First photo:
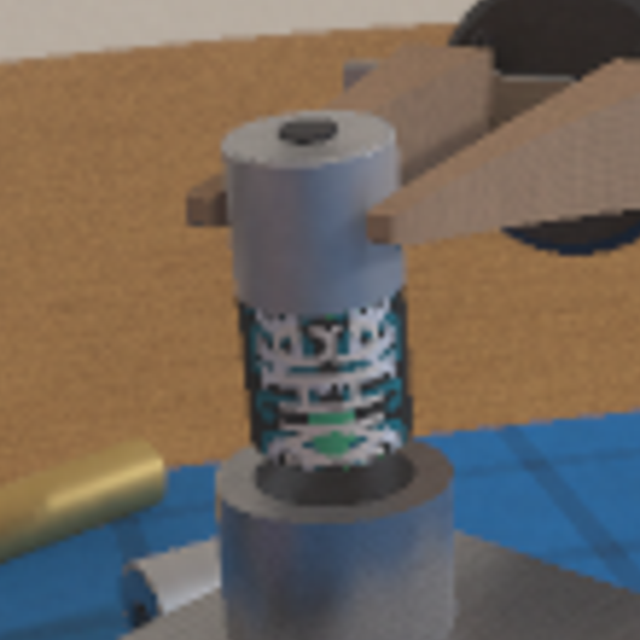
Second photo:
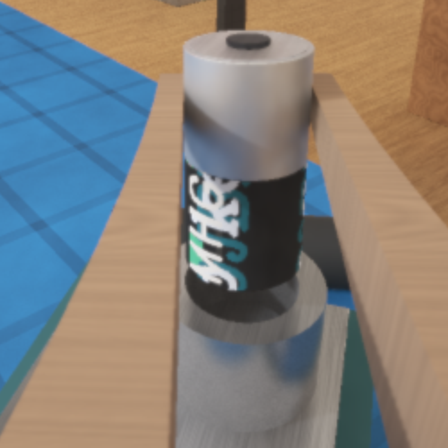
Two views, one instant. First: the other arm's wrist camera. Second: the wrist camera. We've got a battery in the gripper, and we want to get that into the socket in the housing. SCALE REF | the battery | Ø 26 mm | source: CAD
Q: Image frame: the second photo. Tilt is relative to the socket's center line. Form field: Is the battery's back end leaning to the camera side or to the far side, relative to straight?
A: The back end leans 5° to the far side.
